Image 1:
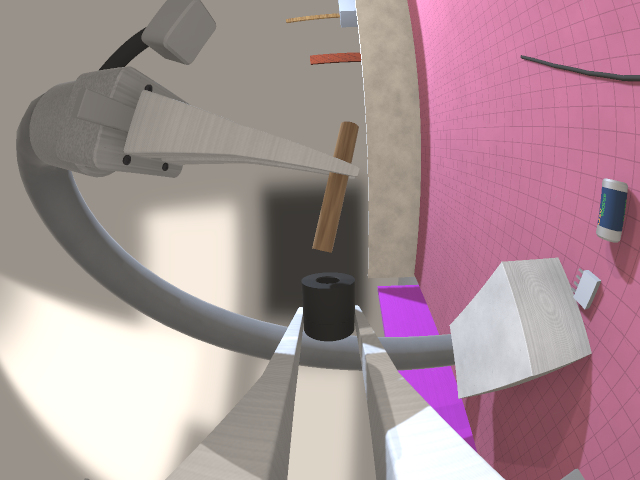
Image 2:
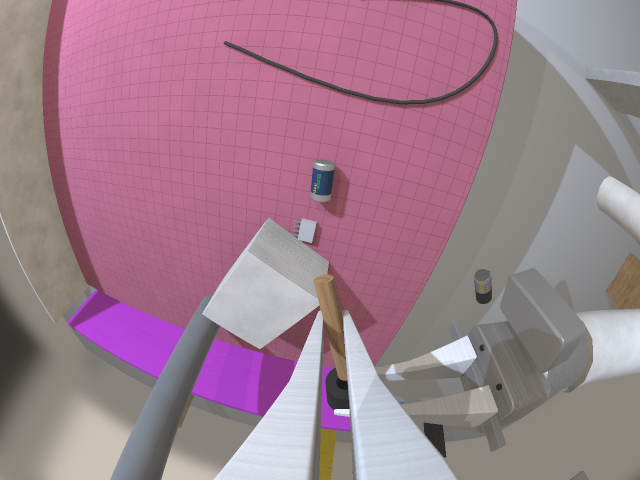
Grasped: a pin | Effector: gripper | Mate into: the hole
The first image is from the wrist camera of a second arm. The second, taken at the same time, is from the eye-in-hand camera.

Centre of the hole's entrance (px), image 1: (328, 279)
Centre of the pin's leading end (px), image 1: (322, 250)
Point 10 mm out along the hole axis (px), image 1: (327, 257)
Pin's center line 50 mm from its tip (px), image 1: (346, 141)
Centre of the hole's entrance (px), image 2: (345, 381)
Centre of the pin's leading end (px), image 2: (346, 374)
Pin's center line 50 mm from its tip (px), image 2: (327, 295)
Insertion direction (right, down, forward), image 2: [0.05, 0.86, 0.51]
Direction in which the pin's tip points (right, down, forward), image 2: [0.21, 0.94, 0.27]
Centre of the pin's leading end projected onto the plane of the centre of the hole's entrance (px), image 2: (345, 385)
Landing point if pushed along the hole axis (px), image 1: (322, 279)
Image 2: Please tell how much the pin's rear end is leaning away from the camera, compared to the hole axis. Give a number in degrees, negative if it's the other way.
14
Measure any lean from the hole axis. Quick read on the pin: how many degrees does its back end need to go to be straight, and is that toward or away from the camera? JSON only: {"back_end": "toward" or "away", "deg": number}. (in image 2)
{"back_end": "toward", "deg": 14}
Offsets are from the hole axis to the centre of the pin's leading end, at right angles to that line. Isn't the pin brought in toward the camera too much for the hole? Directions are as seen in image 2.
Yes
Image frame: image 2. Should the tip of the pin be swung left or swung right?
It should be swung left.
